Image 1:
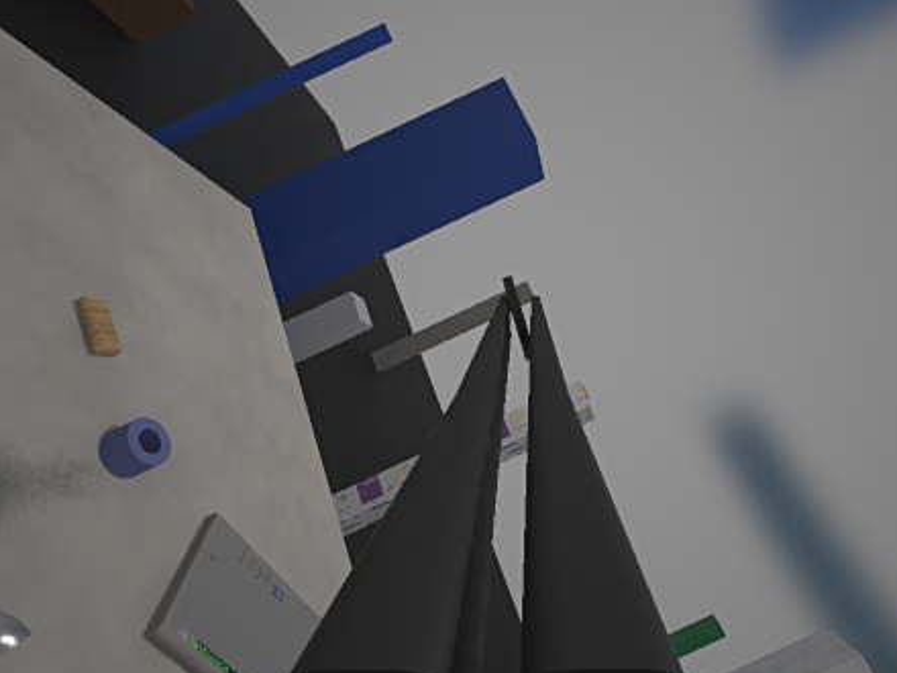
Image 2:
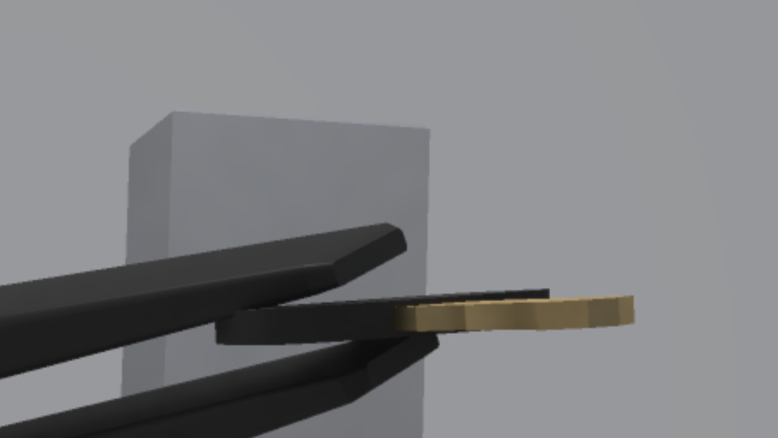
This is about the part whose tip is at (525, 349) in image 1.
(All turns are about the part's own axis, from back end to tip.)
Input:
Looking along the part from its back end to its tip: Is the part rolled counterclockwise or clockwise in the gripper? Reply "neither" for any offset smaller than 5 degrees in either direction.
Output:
Counterclockwise
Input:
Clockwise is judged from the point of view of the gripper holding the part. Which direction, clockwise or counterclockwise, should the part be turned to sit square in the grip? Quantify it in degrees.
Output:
Clockwise, 15.8 degrees
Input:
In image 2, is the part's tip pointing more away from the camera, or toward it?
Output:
Toward
